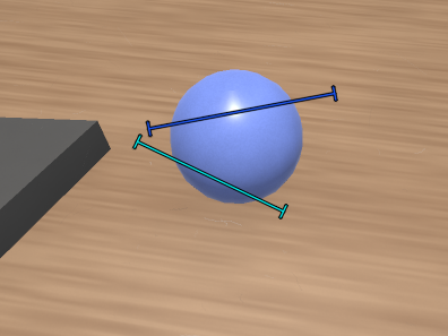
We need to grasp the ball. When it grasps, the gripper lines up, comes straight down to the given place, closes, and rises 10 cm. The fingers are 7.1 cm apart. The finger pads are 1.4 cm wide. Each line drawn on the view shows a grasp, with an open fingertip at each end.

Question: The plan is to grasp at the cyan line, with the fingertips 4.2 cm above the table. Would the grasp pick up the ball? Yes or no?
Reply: No
